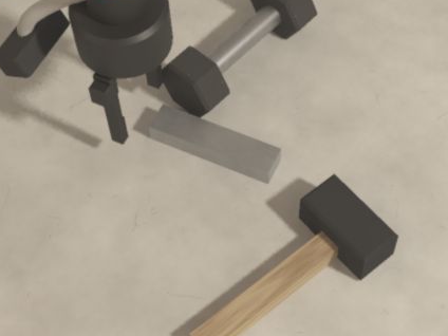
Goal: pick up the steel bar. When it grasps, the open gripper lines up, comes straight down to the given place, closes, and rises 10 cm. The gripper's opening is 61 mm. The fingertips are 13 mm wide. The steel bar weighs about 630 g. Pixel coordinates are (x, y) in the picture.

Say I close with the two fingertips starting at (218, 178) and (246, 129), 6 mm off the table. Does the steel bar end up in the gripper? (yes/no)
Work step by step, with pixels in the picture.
Way in: clear.
The fingers overlap it by 16 mm from their tips.
Width at the pads: 29 mm
Once gripped, the pads press on it head-on.
Weight: about 630 g
Center of mass: (214, 143), 19 mm horizontally from the middle of where it's gripped
The pads can hold that.
Answer: yes
